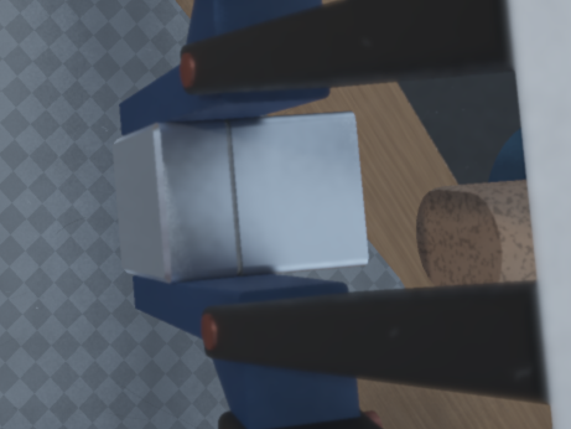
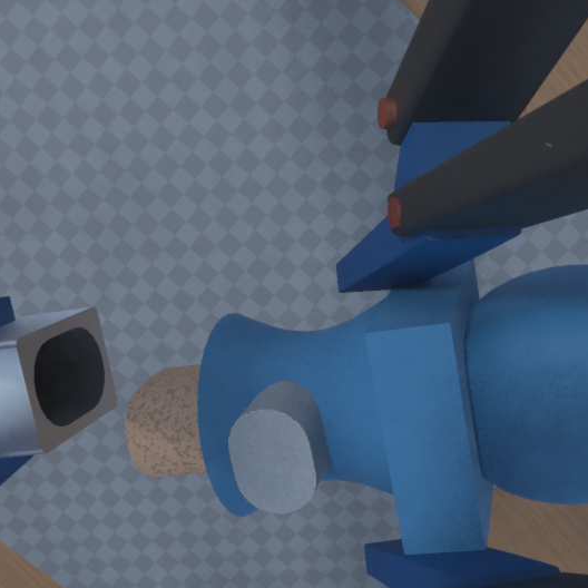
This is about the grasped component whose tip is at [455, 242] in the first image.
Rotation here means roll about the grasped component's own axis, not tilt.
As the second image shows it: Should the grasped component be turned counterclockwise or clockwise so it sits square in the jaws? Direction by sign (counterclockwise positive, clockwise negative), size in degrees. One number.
-20
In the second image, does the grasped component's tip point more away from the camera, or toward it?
Away
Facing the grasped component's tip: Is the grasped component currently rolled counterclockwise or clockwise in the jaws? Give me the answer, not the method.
Clockwise
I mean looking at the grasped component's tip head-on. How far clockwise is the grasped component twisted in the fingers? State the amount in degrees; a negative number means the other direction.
20
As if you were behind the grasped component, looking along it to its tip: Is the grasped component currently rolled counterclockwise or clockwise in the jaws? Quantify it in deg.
20° counterclockwise
